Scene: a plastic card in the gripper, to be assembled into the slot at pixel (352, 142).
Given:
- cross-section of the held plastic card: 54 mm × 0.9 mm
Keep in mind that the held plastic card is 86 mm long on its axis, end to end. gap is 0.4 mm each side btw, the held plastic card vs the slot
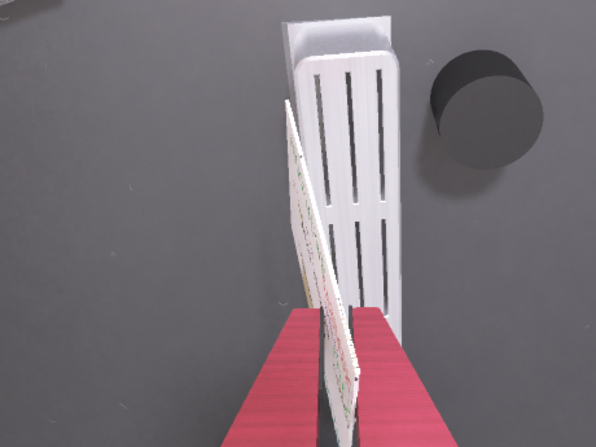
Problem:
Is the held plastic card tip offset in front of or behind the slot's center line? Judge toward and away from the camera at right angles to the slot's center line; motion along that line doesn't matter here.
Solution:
In front
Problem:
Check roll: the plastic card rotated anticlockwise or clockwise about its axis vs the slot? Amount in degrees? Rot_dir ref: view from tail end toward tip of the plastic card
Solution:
Clockwise, 3.7°
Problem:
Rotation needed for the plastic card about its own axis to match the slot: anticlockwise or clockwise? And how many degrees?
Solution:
Anticlockwise, 3.7°
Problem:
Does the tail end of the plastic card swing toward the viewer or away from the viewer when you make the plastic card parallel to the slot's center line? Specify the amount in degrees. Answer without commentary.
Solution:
Toward, 13.9°
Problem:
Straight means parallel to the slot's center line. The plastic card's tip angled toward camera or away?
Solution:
toward
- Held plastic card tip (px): (290, 169)
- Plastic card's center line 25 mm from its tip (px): (303, 226)
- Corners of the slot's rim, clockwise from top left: (345, 74), (350, 74), (358, 202), (353, 202)
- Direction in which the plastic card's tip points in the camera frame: [-0.23, -0.71, 0.66]
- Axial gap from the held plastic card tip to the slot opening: 31.4 mm
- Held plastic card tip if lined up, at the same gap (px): (360, 186)
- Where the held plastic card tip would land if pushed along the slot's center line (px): (290, 126)
